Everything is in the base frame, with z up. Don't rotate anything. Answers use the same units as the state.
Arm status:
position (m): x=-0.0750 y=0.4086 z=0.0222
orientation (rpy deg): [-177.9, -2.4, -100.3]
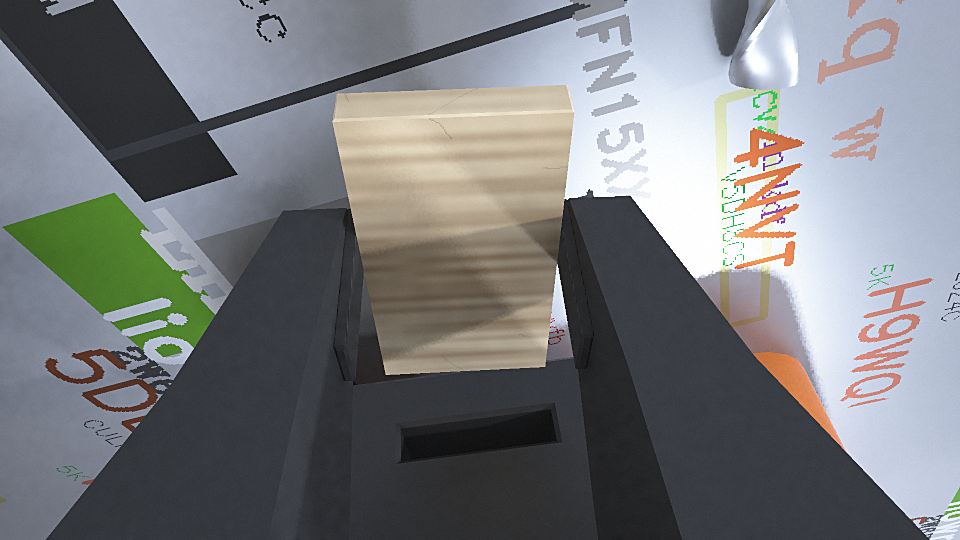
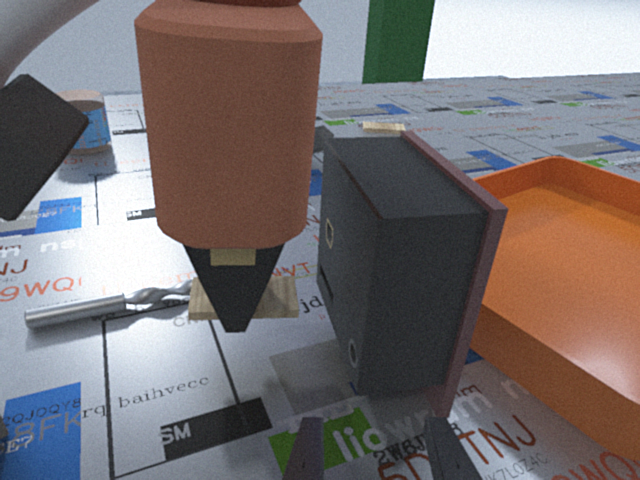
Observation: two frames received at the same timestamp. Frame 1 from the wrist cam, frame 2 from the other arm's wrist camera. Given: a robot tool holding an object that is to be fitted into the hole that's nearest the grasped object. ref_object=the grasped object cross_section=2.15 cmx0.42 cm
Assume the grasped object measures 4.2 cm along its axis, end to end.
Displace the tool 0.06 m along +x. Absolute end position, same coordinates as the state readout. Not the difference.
x=-0.0150 y=0.4086 z=0.0222
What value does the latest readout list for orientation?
[-177.9, -2.4, -100.3]
